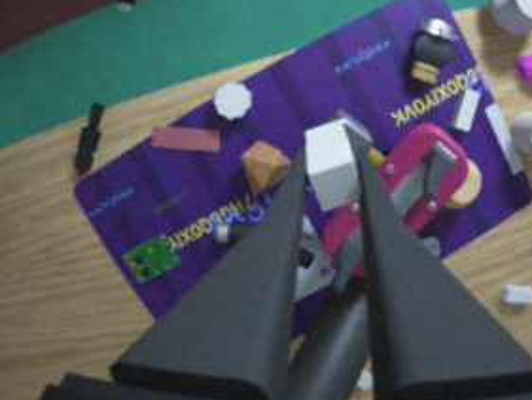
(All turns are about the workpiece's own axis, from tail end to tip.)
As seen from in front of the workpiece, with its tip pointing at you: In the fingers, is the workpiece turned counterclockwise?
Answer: No

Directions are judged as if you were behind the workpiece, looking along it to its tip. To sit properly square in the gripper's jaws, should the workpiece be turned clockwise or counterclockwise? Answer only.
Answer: Clockwise

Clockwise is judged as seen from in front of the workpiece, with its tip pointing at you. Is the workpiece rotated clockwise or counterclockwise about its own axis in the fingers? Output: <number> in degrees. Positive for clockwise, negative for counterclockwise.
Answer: 19
